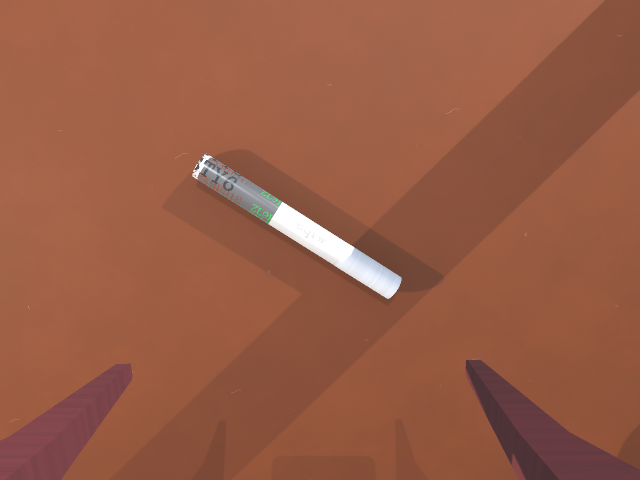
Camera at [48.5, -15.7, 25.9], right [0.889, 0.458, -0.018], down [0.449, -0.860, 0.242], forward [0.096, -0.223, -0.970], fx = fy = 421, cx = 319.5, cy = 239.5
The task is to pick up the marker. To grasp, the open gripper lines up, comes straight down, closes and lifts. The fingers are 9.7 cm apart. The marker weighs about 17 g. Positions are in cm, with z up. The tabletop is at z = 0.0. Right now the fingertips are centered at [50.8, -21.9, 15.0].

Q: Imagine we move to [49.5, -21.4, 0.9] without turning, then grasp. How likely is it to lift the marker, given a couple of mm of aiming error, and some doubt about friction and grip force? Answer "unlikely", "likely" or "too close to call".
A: too close to call

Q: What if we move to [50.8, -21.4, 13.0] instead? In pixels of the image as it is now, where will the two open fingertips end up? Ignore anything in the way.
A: [164, 325] and [455, 321]

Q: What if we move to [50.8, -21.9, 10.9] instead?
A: [179, 313] and [431, 310]
